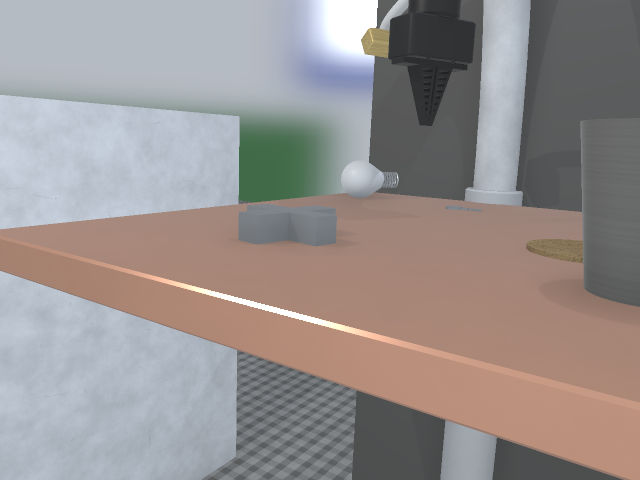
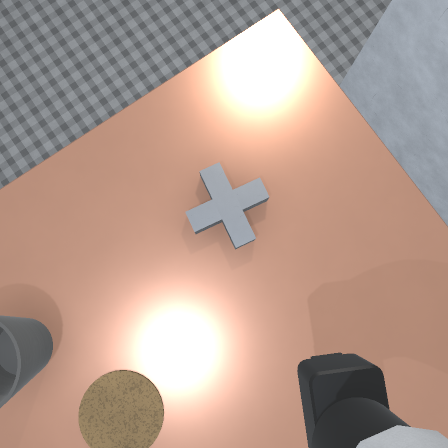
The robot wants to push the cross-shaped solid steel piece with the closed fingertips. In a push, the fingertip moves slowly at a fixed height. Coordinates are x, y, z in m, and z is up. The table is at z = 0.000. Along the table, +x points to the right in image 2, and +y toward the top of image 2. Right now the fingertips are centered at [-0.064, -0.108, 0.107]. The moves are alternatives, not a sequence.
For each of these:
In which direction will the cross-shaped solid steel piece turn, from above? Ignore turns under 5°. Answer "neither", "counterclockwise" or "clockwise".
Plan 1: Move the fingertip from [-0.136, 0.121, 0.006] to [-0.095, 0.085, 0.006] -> clockwise
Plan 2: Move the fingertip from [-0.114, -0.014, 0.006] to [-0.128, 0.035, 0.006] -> neither
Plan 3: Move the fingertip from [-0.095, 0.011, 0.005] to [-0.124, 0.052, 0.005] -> neither
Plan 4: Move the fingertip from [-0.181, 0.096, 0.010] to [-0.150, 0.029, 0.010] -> counterclockwise
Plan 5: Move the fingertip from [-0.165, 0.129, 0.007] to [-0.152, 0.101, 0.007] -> neither
